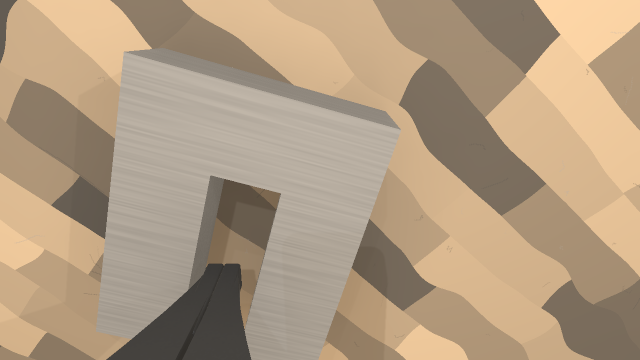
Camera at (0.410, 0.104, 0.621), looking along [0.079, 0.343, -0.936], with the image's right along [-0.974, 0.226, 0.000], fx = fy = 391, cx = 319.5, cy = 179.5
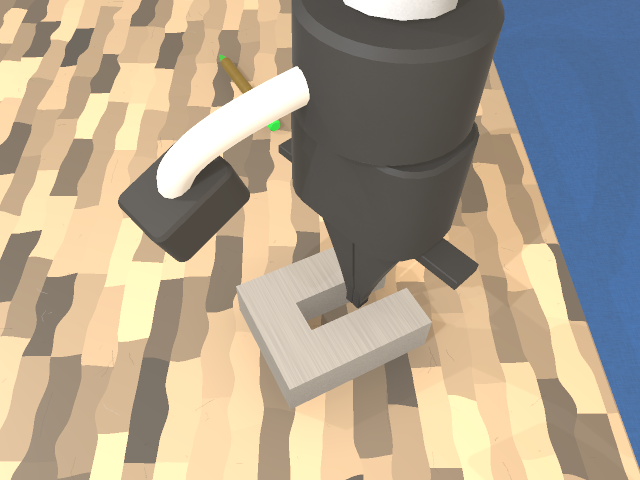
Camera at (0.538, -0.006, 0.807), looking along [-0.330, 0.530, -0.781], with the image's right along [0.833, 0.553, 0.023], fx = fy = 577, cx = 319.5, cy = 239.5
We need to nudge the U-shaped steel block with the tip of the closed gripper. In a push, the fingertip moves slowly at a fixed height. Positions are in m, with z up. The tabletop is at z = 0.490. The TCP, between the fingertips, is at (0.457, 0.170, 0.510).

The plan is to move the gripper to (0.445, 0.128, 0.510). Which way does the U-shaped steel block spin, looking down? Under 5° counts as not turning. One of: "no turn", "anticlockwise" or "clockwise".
no turn

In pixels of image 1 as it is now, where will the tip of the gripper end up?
(219, 147)

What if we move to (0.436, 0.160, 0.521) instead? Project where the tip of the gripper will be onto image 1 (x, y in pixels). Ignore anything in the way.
(275, 252)

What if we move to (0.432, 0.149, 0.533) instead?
(274, 239)

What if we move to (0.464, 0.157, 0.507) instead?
(195, 240)
